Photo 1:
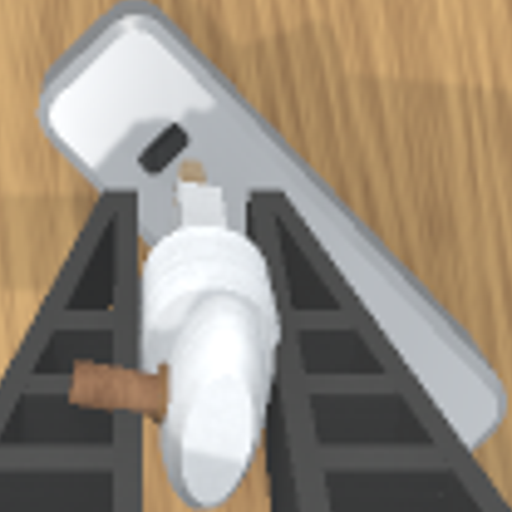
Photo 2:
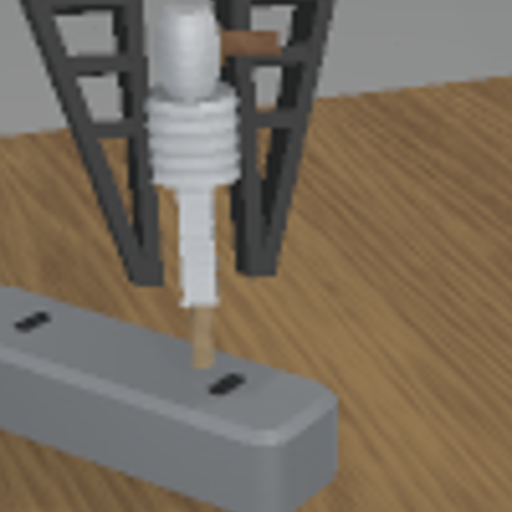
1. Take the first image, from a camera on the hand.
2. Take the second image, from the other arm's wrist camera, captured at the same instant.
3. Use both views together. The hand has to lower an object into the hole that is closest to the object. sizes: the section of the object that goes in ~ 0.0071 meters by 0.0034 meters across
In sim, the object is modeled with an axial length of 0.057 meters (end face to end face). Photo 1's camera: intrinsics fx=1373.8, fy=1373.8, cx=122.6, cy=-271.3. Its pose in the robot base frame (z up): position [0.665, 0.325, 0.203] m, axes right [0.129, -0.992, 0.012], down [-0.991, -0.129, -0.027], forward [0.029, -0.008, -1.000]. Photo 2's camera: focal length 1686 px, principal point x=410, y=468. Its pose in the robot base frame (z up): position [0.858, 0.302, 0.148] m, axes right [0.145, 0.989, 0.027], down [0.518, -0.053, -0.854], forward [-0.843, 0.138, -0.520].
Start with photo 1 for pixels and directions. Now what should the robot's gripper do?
Swing the object's rear end 6° closer to the camera, pivoting on its tip. Twist it 36° clockwise, as seen from its rear end. Shift the object 2.4 mm left and 4.3 mm closer to the camera. Then slide it straight in.
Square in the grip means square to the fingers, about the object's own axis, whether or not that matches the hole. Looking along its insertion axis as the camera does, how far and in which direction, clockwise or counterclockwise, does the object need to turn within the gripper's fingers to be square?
It needs to turn 10° counterclockwise in the fingers.
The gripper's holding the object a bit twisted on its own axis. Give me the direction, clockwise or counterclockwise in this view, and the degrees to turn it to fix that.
Counterclockwise, 10°
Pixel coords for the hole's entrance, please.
x=164, y=149
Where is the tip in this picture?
x=188, y=184
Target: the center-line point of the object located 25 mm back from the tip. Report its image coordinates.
x=198, y=275
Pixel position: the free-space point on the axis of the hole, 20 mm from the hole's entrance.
x=171, y=196
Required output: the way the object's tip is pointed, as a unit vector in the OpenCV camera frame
[0.00, -0.08, 1.00]
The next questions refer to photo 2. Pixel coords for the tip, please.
x=203, y=360
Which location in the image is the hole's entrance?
x=226, y=384
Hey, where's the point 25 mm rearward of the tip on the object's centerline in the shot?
x=196, y=212
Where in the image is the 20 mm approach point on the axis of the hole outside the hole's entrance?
x=222, y=272
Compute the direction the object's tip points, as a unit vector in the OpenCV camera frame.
[-0.01, 0.91, 0.42]
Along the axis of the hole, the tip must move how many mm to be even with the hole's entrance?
2.9 mm
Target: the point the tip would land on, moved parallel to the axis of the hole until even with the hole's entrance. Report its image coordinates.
x=204, y=375
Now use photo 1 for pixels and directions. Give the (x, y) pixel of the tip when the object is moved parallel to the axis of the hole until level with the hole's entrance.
x=187, y=178
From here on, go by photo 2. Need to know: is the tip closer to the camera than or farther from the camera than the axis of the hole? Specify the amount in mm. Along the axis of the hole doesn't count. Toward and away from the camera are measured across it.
3.3 mm farther
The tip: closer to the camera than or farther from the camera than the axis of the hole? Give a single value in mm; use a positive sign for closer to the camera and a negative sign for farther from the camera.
-3.3
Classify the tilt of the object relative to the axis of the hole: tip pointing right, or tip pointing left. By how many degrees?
0°
